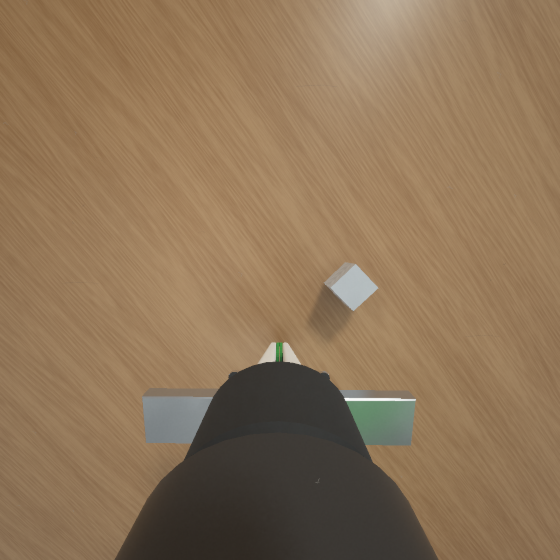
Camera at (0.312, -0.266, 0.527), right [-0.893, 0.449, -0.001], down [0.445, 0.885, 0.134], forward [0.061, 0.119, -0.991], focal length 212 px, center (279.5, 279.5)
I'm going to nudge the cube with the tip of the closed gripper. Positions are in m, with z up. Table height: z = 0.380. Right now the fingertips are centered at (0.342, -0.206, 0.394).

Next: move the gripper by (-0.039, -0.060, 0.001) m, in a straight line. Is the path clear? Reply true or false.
true

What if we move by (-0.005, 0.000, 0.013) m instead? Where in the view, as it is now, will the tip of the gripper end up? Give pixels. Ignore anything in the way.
(285, 360)

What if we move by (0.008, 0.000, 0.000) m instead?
(268, 358)
